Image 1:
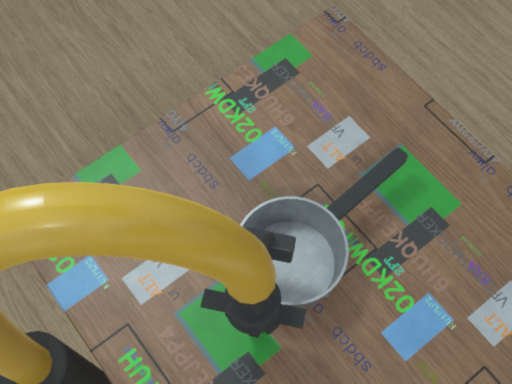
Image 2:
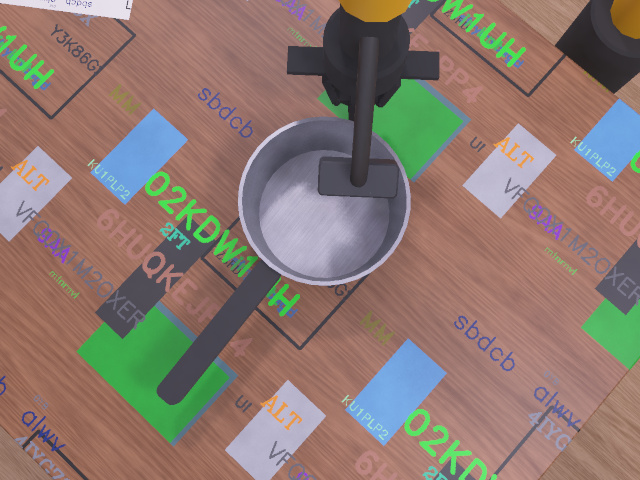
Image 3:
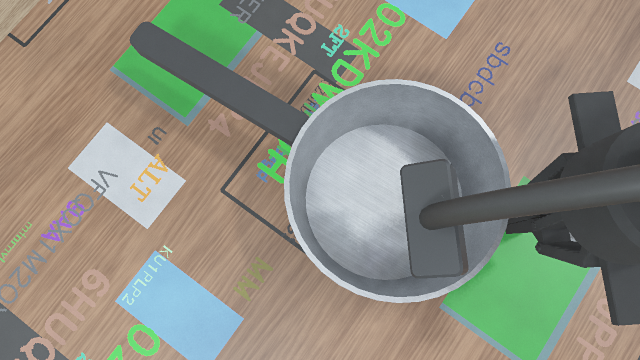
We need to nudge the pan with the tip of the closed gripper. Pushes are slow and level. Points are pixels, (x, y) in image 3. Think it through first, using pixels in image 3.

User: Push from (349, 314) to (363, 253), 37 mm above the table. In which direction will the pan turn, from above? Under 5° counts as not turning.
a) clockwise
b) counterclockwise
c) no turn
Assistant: Center of mass: (377, 189)
Looking along the push, its line passes 2 mm left of the center of mass.
That leaves almost no lever to turn it.
Answer: c
